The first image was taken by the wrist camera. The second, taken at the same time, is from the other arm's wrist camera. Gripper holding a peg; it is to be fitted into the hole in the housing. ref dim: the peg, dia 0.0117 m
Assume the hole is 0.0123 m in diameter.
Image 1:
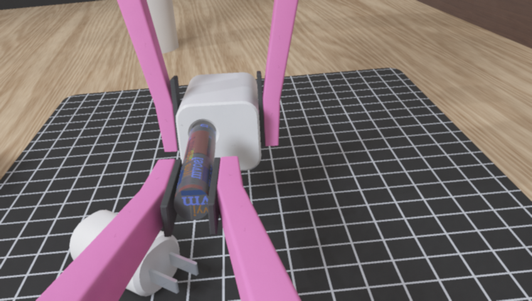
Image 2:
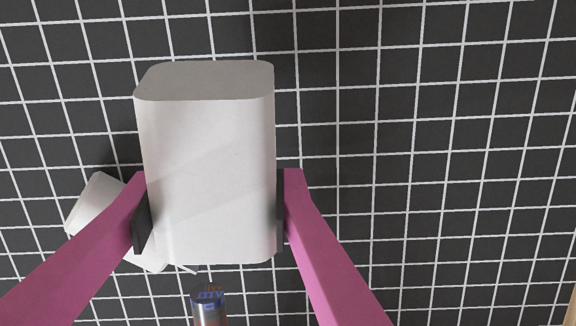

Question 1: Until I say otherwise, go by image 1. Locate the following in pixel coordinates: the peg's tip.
(202, 137)
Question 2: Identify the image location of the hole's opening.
(203, 133)
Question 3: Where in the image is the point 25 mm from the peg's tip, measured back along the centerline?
(199, 158)
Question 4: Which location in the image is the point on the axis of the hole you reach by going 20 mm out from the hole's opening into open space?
(199, 149)
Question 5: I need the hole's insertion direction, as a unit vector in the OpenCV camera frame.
[-0.03, -0.39, 0.92]
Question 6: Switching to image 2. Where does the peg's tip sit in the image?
(206, 292)
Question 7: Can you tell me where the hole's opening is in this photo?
(198, 239)
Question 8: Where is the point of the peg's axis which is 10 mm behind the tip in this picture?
(209, 315)
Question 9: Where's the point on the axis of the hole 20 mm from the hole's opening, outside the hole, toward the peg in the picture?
(203, 285)
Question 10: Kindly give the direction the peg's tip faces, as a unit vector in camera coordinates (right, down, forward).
[-0.04, -0.89, -0.45]
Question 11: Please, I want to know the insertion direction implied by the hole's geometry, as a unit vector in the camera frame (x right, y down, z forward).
[-0.01, -0.88, -0.47]
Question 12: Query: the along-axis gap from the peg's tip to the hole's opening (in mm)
18.6
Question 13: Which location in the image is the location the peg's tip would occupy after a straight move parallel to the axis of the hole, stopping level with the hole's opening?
(201, 248)
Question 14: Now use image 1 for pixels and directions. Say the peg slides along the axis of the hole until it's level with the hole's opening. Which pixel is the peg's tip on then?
(206, 122)
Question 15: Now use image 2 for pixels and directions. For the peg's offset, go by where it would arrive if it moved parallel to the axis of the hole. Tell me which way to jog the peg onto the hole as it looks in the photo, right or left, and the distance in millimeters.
Left, 0.7 millimeters
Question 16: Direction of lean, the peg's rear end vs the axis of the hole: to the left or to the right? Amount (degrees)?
2 degrees right
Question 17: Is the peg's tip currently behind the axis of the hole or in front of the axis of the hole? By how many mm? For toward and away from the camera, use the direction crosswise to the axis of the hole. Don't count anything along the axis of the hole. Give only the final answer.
5.6 mm in front
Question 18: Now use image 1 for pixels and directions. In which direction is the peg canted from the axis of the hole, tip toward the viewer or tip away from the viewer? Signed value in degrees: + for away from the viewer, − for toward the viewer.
2
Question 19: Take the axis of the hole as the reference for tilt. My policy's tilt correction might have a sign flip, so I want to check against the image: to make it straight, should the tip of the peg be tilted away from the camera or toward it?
The tip should be tilted toward the camera.
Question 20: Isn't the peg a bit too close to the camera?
Yes
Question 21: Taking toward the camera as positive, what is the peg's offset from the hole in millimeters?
5.7 mm
